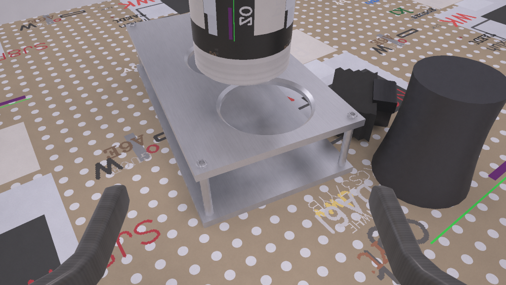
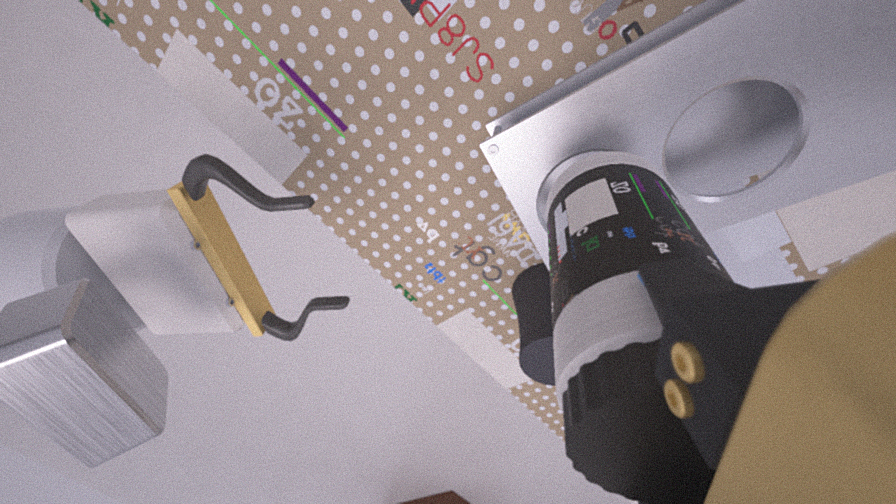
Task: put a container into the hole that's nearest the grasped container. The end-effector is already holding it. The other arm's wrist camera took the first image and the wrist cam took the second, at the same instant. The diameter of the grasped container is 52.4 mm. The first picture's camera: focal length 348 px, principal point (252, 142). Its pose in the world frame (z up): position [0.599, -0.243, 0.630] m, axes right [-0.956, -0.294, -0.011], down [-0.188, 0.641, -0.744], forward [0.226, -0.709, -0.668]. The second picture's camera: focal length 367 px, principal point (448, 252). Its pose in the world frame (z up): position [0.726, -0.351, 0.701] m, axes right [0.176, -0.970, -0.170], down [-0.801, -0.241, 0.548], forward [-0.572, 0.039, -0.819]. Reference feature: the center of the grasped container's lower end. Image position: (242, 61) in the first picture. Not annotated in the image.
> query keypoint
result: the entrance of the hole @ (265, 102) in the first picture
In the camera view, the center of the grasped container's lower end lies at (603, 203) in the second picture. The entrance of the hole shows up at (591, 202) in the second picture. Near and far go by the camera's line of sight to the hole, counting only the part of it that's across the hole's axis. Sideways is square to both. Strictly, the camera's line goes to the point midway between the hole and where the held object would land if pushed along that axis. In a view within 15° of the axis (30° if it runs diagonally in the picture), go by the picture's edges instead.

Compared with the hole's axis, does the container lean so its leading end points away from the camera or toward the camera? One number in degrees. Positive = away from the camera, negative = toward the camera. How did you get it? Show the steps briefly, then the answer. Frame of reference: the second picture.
If it were straight, the container would be seen about 28° from end-on
It's seen about 29° from end-on
Its back end leans 29 - 28 = 1° away from the camera, so its leading end points toward the camera
Answer: -1

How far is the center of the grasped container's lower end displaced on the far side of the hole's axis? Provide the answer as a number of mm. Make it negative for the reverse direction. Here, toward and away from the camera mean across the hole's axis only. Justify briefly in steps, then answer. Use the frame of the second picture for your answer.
The second picture: leading end at (603, 203), hole at (591, 202)
The first picture: leading end at (242, 61), hole at (265, 102)
Let g be the gap along the axis, d the offset away from the second picture's camera, and s the offset to the right in the second picture
s ≈ 4.9 mm
In the second picture it looks 2.2 mm out along the axis: 0.46 g + 0.89 d - 0.02 s = 2.2
In the first picture it looks 23.1 mm out along the axis: 0.81 g + 0.24 d + 0.53 s = 23.1
Solving: g = 29.0 mm, d = -12.4 mm
Answer: -12.4

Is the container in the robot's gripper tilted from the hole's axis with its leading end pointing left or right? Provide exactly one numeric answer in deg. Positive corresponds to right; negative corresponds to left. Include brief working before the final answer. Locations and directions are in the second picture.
Leading end at (603, 203)
50 mm back along its center line: (623, 267)
If it were straight, that would be at (627, 263)
The difference has a component of 4.9 px left
At about 3.0 px/mm, that's 4.9 / 3.0 = 1.6 mm
Its back end leans asin(1.6 / 50) = 2° that way, so its leading end points right
Answer: +2
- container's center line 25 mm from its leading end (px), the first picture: (242, 17)
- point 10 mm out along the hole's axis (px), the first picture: (265, 89)
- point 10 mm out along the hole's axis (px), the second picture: (594, 210)
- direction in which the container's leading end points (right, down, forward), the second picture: [0.19, -0.57, 0.80]
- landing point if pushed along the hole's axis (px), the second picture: (593, 180)
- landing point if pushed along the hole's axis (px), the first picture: (243, 103)
